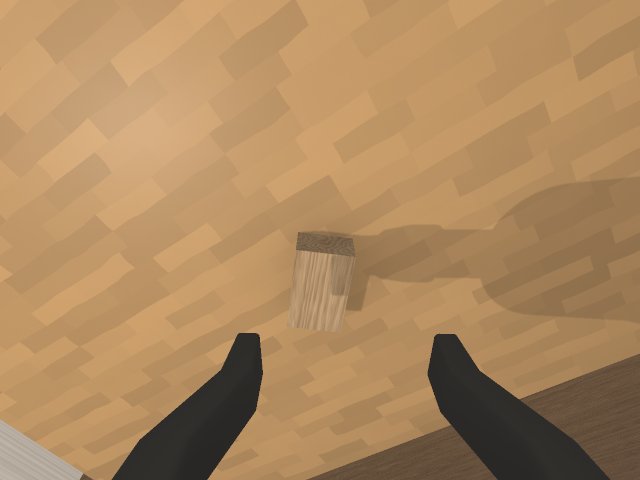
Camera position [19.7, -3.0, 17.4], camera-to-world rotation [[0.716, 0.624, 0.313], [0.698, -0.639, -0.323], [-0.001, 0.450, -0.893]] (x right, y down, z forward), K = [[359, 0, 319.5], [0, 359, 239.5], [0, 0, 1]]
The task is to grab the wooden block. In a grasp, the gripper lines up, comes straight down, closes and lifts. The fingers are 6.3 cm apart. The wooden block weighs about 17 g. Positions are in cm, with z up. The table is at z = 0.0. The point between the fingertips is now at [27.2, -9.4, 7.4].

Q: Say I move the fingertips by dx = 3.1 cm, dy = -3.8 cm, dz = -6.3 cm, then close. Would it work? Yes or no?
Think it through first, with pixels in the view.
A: Open fingertips: [275, 338] and [381, 339]
Their height above the table: 1.1 cm
Way in: clear.
Between the pads: nothing. They close 0.3 cm to the side of it.
Answer: No
